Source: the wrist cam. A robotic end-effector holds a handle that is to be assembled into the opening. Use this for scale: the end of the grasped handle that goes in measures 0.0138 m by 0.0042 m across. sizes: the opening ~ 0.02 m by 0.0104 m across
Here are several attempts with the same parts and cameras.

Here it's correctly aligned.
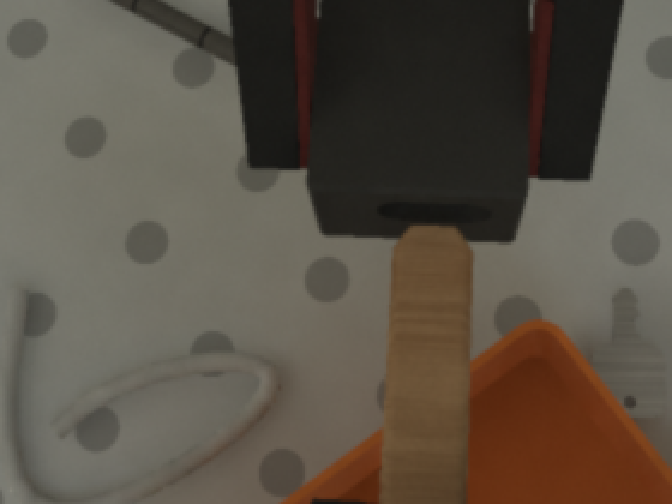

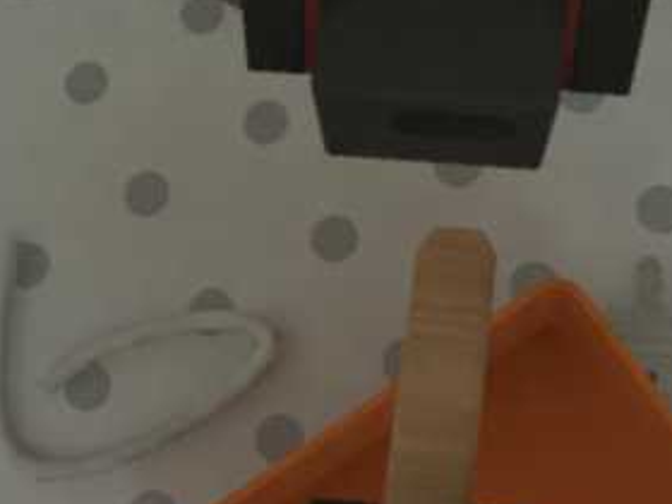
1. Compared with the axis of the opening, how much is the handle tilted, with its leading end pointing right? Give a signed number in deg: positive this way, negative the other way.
+2.7

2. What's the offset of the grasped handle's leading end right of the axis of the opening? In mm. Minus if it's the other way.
+2

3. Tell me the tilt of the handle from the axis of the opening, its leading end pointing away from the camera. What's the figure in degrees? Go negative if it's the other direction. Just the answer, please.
-0.1

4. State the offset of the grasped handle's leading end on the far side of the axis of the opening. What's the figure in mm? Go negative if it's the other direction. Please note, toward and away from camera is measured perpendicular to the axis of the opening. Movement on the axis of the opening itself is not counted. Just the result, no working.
+24
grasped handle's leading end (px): x=459, y=230
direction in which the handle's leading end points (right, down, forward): [0.14, -0.94, 0.30]

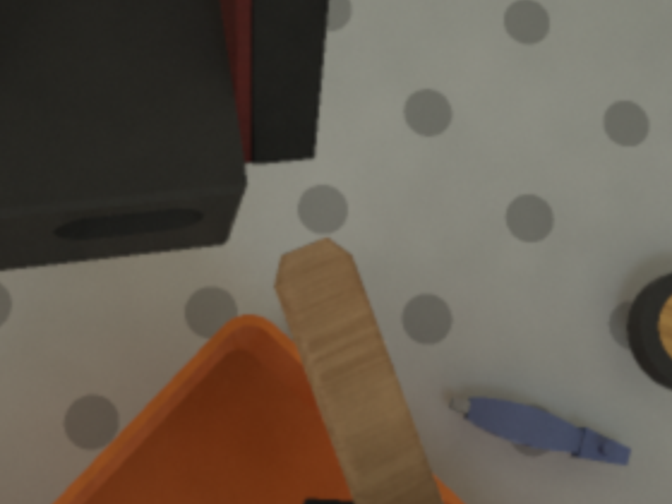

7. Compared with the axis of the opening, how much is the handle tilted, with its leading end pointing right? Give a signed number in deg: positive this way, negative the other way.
-12.1

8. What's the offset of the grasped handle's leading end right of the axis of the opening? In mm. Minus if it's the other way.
+24

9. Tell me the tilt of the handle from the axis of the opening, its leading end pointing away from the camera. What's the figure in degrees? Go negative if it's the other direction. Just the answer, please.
-16.4

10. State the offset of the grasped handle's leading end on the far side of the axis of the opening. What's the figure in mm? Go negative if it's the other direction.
+21
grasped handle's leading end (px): x=304, y=246
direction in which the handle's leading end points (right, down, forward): [-0.34, -0.94, -0.04]

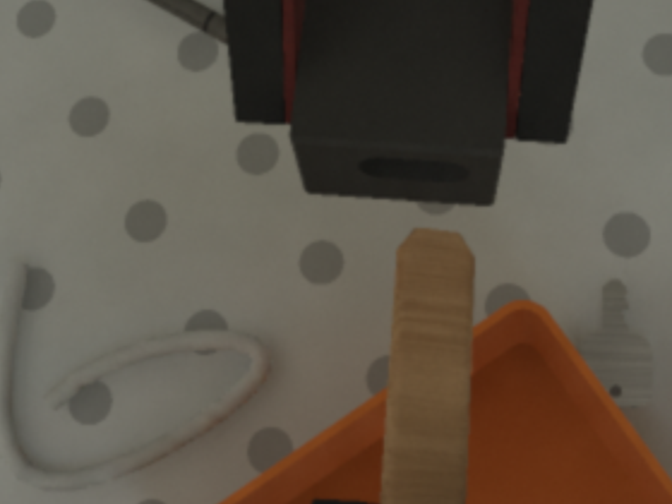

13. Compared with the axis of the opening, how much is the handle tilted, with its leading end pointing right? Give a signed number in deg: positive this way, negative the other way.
-1.1

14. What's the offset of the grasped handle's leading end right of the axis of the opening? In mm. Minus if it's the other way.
+5

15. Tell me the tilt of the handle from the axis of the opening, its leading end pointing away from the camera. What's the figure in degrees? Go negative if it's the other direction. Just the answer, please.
+2.5

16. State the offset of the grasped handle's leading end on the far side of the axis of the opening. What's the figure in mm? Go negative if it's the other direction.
0
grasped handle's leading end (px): x=437, y=232
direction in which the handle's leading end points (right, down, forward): [0.07, -0.93, 0.36]

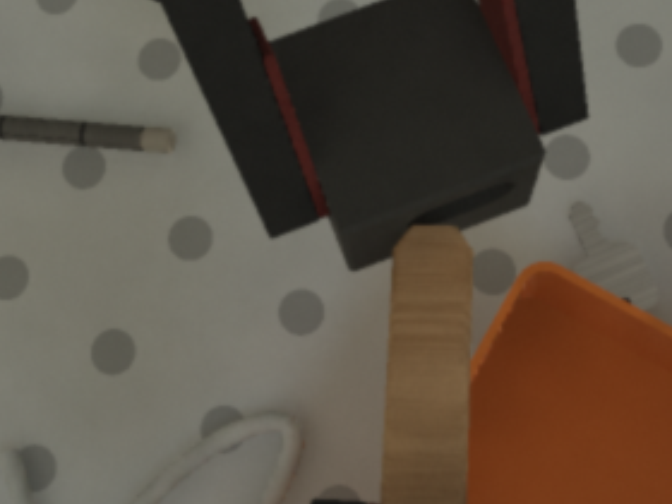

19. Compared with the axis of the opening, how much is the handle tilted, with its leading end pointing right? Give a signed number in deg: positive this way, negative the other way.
+23.8

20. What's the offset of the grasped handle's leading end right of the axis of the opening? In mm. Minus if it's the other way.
-6

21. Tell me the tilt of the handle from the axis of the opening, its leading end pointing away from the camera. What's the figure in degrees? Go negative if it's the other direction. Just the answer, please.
+4.8
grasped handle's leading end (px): x=433, y=228
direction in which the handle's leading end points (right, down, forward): [0.06, -0.95, 0.31]

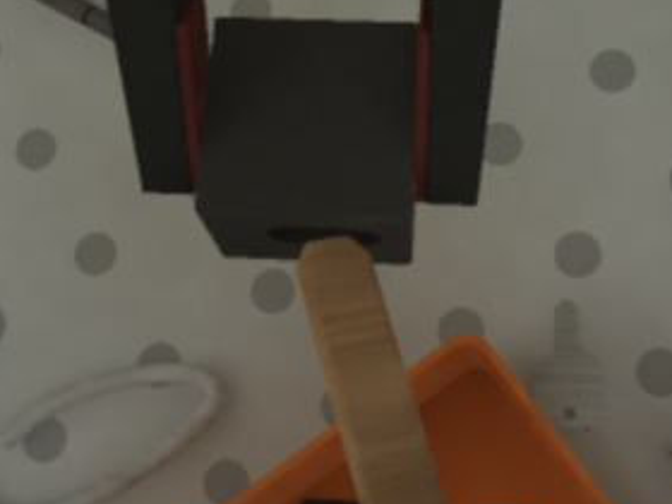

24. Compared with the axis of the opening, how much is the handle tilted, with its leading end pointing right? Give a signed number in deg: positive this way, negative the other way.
-19.1

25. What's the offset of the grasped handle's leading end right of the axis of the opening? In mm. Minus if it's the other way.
0

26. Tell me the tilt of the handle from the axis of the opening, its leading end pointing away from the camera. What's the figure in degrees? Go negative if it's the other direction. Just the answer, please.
+3.2

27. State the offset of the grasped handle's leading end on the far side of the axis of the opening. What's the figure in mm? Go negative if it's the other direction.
-2
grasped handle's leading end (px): x=327, y=241
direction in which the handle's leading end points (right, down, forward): [-0.28, -0.90, 0.33]

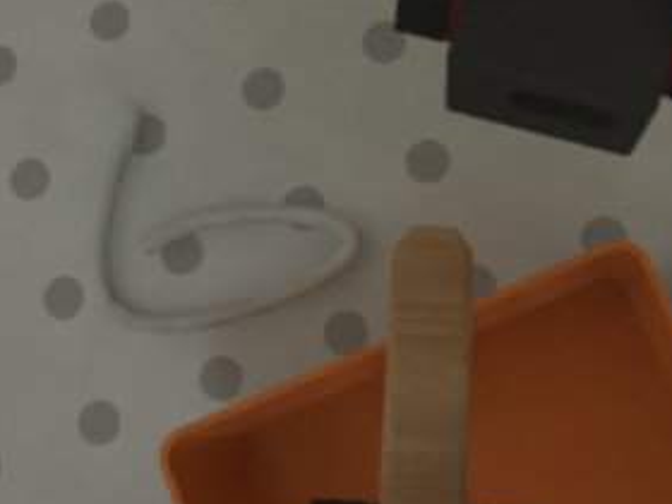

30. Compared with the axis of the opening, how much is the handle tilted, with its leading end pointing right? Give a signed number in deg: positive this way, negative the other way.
-13.2

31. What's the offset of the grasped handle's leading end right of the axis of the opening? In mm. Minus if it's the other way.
-16

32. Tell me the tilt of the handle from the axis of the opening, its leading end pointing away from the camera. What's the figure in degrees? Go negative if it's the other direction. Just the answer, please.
+5.1

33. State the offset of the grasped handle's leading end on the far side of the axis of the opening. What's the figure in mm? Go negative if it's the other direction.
-2
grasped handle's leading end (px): x=433, y=228
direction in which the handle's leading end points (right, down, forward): [0.06, -0.95, 0.31]

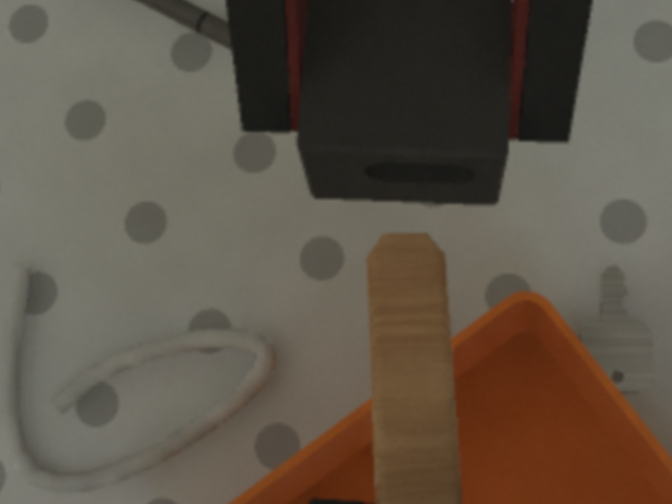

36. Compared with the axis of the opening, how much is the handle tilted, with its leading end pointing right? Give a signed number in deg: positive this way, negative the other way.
-5.4

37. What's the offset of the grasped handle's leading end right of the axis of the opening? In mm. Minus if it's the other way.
-2

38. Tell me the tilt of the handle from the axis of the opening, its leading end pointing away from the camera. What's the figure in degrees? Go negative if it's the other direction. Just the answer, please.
+6.1

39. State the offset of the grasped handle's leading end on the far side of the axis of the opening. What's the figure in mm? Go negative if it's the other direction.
-1
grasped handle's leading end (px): x=404, y=235
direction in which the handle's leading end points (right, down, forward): [-0.03, -0.91, 0.41]
